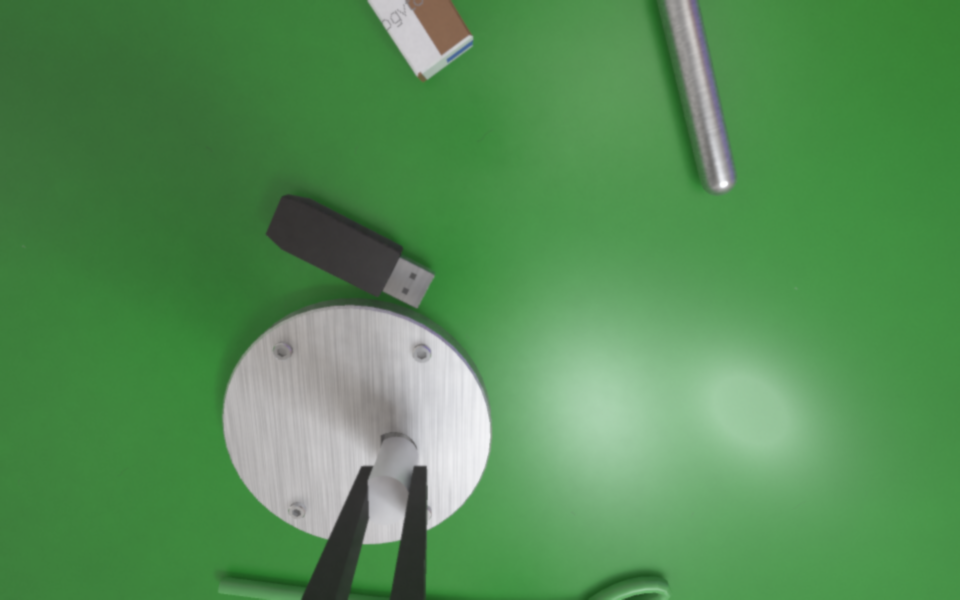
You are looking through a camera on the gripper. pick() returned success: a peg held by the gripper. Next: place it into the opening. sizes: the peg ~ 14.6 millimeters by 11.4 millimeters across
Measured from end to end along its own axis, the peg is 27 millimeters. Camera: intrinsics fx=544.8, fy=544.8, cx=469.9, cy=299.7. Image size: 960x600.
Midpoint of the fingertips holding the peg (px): [395, 475]
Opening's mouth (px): [394, 452]
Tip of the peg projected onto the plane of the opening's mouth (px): [397, 454]
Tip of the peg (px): [396, 457]
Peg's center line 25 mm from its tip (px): [385, 496]
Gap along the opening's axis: 2 mm
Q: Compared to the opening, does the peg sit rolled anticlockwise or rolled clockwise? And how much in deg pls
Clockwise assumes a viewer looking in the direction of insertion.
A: Anticlockwise, 1°
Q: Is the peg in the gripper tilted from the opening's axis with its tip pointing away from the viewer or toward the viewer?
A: Away
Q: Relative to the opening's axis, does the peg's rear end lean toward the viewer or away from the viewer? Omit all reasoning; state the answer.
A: Toward
